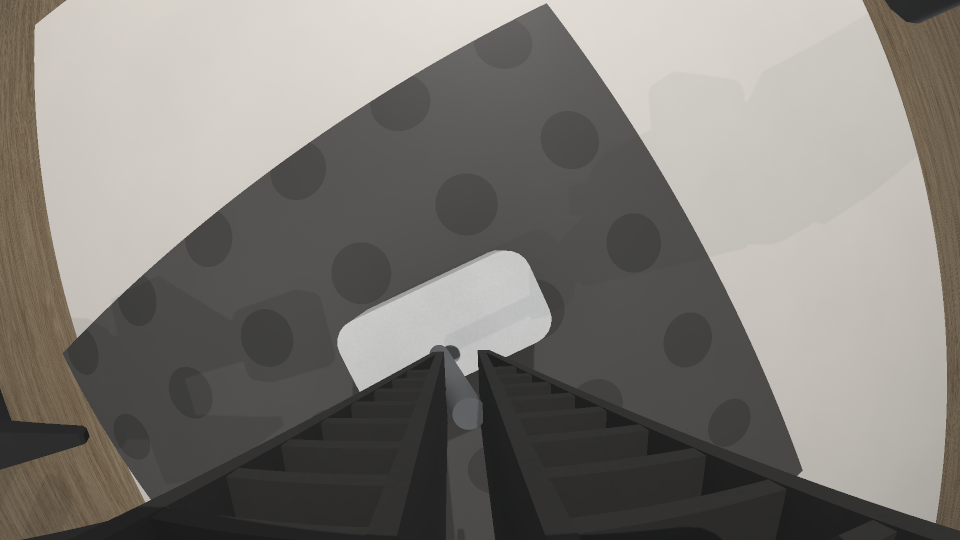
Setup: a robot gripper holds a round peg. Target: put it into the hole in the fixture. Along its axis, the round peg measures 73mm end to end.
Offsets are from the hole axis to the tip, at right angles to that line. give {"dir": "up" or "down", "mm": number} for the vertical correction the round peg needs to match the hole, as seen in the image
{"dir": "down", "mm": 3}
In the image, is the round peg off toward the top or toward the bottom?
Top
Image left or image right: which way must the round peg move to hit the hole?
Image right
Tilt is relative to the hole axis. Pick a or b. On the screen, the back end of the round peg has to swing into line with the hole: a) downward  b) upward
a
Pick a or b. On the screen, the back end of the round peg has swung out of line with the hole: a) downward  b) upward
b
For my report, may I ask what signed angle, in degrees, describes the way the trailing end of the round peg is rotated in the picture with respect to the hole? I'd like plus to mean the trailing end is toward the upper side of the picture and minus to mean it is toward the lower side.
+3°
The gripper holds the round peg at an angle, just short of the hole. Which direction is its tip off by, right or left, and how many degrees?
Left, 7 degrees
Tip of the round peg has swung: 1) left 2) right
1
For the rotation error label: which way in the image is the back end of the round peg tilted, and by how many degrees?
Right, 7°
